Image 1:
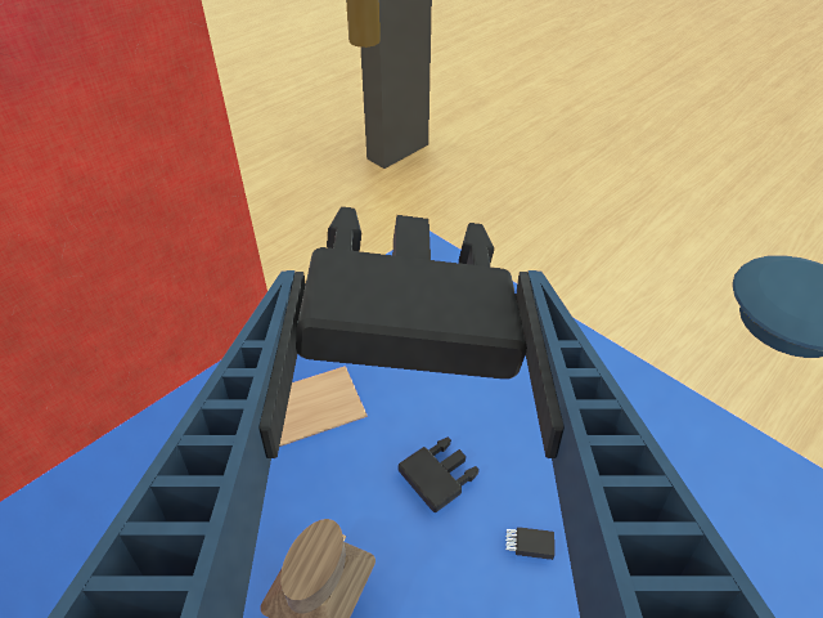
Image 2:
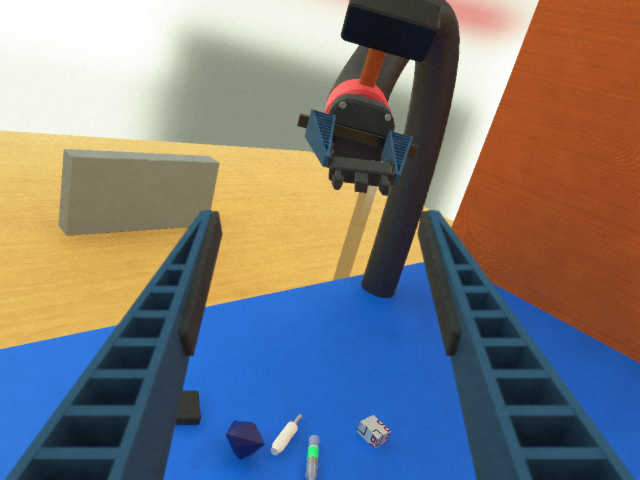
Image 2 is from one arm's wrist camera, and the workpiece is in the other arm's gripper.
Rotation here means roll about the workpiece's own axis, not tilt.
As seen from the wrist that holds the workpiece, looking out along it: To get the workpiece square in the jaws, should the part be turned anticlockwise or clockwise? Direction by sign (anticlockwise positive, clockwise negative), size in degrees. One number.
8
